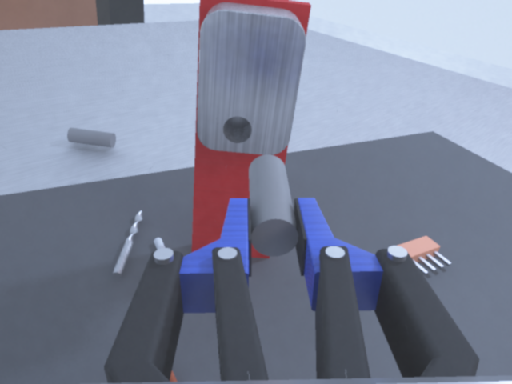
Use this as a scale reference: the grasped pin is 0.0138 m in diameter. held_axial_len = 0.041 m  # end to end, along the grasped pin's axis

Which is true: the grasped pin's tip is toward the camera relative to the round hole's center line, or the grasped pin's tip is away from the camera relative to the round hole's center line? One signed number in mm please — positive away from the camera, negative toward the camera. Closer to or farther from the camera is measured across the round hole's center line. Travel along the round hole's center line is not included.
-7

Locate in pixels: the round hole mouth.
[237, 130]

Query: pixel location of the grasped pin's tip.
[267, 171]

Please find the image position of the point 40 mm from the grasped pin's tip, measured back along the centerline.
[274, 237]

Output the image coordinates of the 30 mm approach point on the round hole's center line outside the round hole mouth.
[235, 158]

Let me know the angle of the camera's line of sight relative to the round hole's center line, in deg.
24 degrees

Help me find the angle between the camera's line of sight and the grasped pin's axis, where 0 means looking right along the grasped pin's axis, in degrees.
29 degrees

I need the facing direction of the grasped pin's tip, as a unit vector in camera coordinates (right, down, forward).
[-0.03, -0.53, 0.85]

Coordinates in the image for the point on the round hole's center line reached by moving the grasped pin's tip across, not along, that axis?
[233, 186]

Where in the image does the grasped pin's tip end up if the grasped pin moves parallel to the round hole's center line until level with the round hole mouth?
[263, 116]
